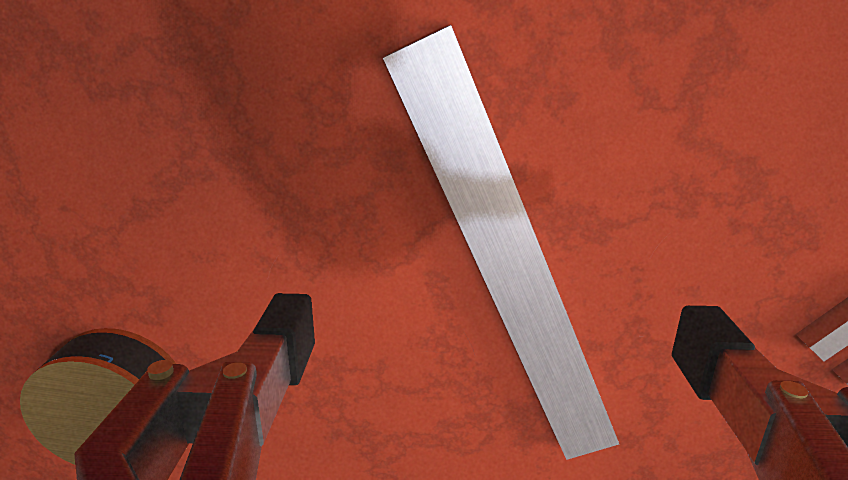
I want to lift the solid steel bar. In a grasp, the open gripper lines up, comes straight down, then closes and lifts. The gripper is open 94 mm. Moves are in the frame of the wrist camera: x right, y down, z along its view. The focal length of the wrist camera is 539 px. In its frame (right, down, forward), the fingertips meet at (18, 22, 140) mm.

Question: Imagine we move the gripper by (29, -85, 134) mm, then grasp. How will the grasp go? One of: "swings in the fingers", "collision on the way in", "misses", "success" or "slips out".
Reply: collision on the way in
